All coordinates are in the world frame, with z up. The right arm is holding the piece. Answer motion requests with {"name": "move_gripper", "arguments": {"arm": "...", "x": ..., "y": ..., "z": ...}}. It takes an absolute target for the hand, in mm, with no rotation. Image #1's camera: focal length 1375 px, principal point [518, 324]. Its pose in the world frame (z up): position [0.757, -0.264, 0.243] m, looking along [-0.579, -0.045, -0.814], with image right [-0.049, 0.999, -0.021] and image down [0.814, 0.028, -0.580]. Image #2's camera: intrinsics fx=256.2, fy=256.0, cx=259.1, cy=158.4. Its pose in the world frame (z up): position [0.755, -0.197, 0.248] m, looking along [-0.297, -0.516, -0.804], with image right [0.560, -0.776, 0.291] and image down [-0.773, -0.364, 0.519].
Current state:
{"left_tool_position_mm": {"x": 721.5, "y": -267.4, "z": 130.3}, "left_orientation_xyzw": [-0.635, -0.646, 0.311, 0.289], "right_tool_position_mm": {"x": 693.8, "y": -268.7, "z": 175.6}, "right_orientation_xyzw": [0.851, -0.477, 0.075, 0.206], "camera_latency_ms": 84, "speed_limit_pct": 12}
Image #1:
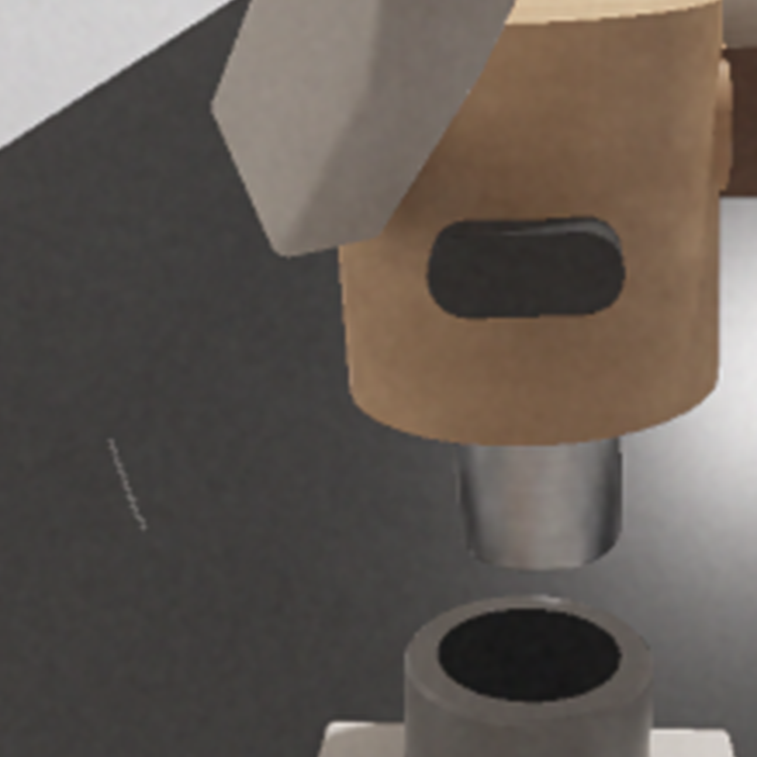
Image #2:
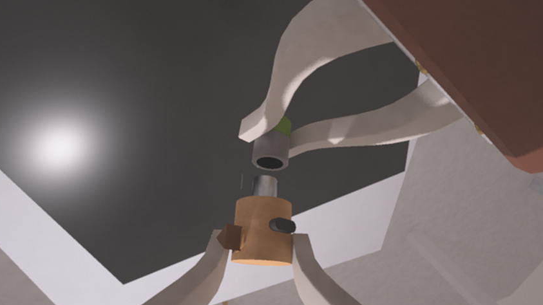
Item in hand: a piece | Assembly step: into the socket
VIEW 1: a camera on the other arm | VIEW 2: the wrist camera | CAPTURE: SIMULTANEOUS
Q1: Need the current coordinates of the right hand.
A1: {"x": 693.8, "y": -268.7, "z": 175.6}
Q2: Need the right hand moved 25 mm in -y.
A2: {"name": "move_gripper", "arguments": {"arm": "right", "x": 693.8, "y": -293.7, "z": 175.6}}
